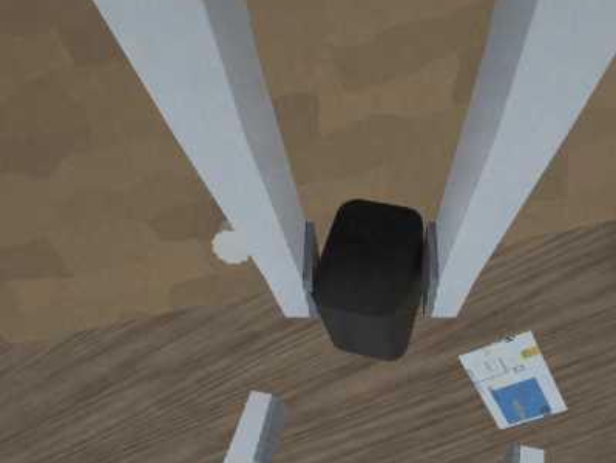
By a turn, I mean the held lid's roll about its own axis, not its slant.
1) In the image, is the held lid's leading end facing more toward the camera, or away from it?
Away
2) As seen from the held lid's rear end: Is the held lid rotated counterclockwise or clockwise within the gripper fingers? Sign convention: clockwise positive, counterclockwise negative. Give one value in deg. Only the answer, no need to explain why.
16
